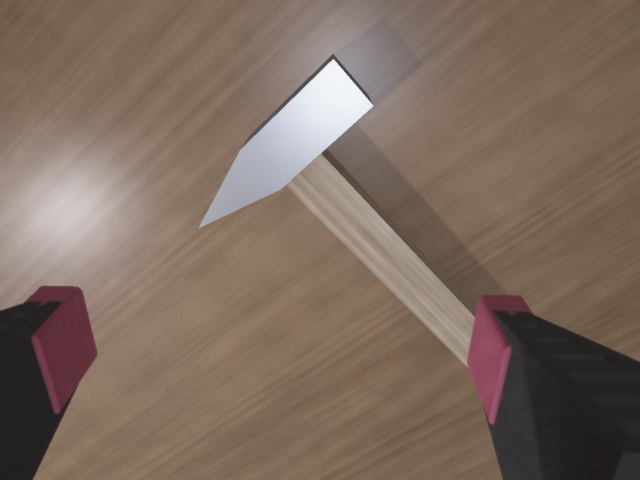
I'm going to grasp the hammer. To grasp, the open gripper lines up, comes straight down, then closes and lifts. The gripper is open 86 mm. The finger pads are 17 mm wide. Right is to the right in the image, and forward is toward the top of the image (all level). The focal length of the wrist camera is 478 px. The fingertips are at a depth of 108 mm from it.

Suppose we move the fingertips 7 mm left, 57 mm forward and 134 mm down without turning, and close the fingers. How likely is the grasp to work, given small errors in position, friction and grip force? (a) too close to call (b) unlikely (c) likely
b
